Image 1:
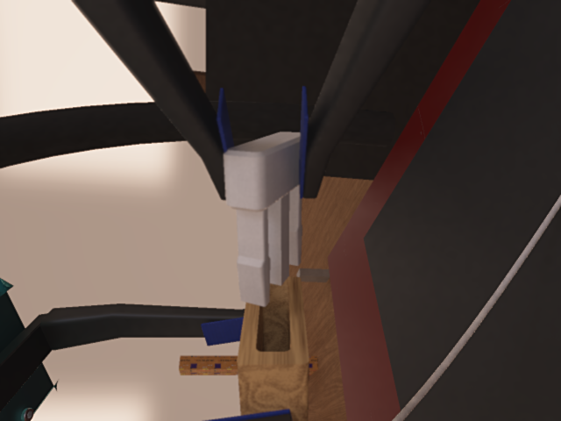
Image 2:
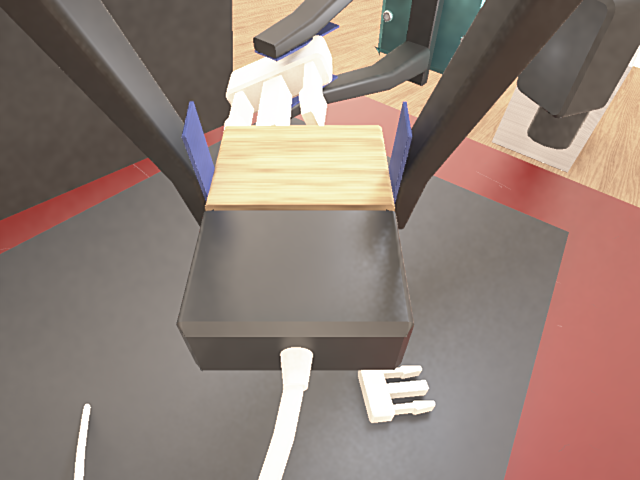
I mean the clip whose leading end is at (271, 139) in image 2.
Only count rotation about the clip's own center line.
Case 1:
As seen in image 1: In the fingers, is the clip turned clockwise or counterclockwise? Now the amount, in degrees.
Clockwise, 23.2°
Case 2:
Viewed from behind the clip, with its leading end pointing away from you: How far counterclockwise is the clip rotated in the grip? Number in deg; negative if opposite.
-23.2
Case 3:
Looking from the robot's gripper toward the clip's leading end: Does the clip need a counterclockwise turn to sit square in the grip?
Yes
